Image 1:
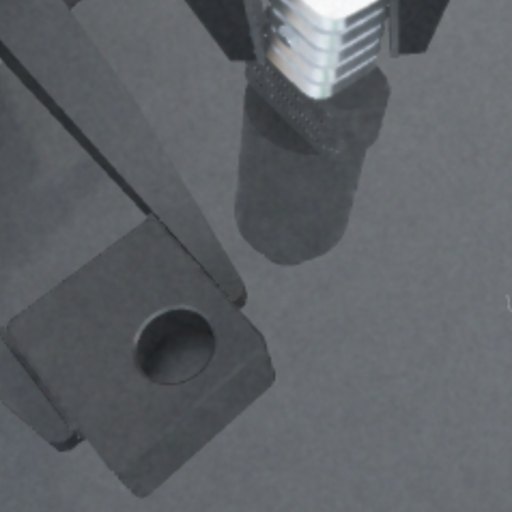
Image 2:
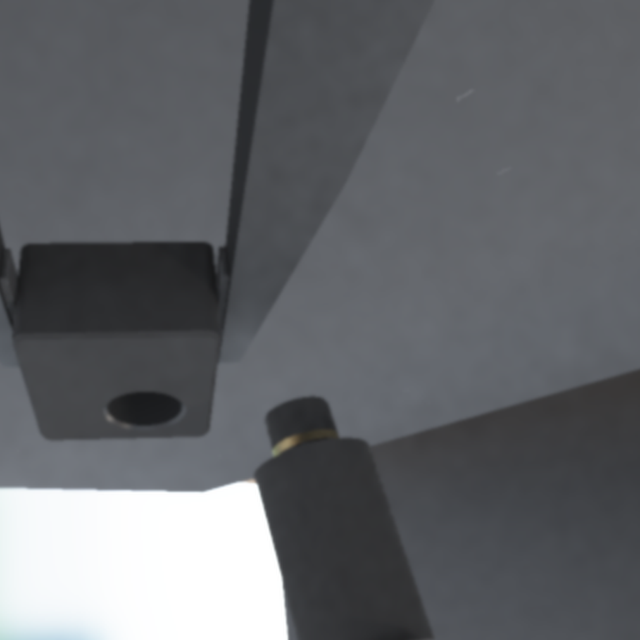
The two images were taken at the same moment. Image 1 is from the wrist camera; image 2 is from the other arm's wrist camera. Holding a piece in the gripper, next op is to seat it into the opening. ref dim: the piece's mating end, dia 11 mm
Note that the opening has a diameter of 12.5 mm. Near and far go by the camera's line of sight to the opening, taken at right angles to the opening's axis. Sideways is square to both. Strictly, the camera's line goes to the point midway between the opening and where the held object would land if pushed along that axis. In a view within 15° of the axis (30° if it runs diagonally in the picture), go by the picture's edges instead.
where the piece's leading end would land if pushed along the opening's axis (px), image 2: (295, 404)
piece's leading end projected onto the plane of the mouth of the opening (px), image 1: (288, 242)
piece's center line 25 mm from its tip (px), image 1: (301, 157)
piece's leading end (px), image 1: (287, 239)
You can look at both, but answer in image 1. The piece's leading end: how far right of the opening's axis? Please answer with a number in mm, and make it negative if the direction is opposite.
23
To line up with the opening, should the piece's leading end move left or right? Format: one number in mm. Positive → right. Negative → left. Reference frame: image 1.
-23
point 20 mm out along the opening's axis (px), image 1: (148, 293)
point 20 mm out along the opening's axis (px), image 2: (146, 527)
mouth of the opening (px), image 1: (174, 344)
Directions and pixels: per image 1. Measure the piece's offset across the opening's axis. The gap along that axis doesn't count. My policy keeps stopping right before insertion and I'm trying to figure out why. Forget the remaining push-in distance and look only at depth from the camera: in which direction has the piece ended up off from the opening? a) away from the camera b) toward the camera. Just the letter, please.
a
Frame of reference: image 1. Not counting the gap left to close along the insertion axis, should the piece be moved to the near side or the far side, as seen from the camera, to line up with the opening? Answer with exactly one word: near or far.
near
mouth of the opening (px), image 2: (144, 411)
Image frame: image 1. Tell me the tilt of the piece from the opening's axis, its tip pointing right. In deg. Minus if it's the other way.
-11
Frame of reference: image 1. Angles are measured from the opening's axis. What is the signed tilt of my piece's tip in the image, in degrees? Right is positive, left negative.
-11°
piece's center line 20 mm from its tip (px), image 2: (330, 526)
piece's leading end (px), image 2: (295, 410)
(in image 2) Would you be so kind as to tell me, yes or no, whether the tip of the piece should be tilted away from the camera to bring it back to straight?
Yes
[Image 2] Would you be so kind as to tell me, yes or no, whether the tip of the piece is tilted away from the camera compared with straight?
No
